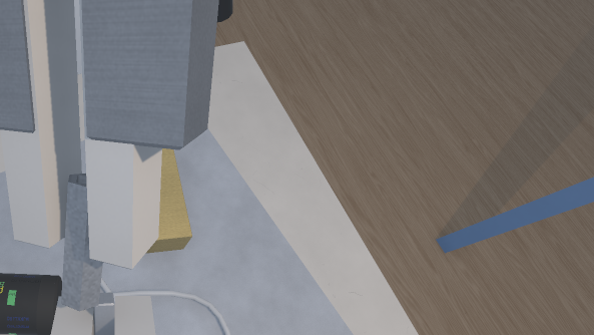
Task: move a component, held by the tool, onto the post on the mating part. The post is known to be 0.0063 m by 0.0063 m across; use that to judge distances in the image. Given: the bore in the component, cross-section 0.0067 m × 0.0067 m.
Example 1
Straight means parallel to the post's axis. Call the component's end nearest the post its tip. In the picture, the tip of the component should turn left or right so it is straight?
right
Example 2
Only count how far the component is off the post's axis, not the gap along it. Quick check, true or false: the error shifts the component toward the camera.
True
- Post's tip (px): (103, 298)
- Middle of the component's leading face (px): (80, 298)
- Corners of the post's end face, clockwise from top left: (94, 293), (111, 292), (113, 303), (95, 304)
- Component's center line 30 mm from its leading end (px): (87, 207)
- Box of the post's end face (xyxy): [94, 292, 113, 304]
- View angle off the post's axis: 53.6°
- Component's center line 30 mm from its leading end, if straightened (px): (75, 207)
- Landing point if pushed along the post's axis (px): (80, 301)
